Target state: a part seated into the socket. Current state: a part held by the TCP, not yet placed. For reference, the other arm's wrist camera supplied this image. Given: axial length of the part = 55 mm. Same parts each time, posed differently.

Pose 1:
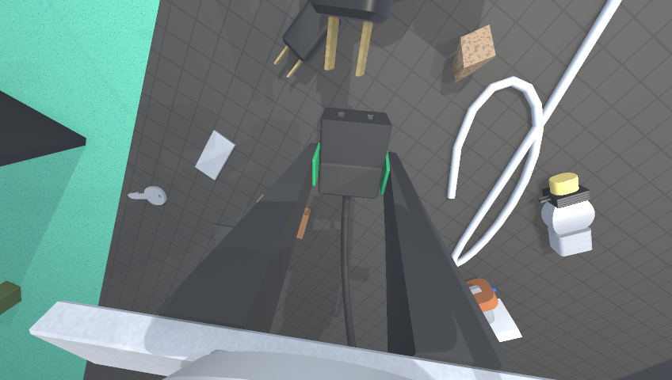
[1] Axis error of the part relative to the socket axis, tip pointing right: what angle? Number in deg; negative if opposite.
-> -3
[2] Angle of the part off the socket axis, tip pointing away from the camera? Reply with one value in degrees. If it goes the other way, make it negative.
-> 2
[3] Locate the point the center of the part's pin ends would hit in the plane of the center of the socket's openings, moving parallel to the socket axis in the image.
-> [340, 114]
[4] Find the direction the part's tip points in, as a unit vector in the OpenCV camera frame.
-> [-0.12, 0.81, 0.57]

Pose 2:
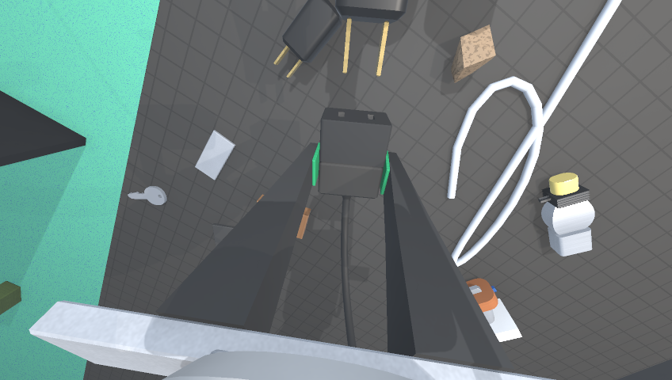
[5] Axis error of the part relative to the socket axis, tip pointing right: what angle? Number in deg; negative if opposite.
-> 0
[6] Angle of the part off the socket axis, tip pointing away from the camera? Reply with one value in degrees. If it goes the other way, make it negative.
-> 0
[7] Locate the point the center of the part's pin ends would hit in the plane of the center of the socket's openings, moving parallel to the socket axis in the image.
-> [356, 115]
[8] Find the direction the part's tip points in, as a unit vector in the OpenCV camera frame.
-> [-0.07, 0.84, 0.54]

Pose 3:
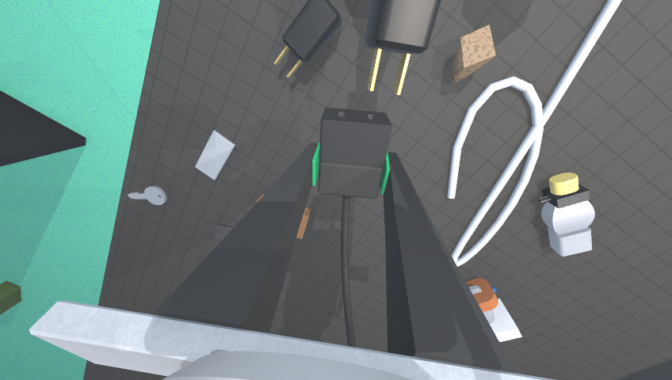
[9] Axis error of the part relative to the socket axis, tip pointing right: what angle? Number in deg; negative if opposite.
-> -3
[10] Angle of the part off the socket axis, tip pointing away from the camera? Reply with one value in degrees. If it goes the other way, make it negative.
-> -4
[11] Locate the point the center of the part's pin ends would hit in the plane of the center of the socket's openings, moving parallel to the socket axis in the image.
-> [380, 109]
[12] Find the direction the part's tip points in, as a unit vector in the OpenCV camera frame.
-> [-0.14, 0.86, 0.48]
